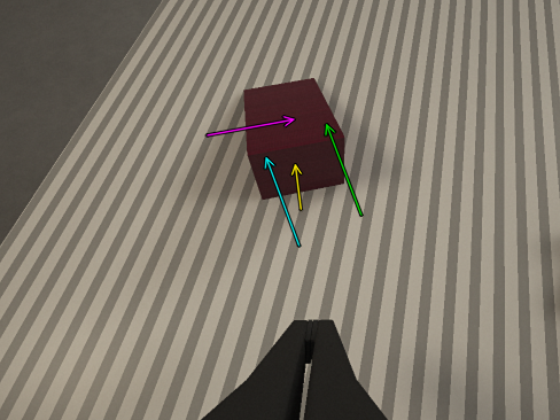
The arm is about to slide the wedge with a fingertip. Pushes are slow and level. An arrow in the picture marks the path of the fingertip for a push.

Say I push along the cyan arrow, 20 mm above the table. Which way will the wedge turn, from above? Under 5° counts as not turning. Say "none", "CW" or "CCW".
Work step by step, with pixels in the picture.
The push goes from [299, 245] to [266, 158].
In the picture, it goes mostly up.
The center of mass is at [291, 135]. Projected to the push's height, it's at [290, 129].
The push's line passes left of the center of mass.
Pushing up, left of the center of mass, turns it clockwise.
Answer: CW
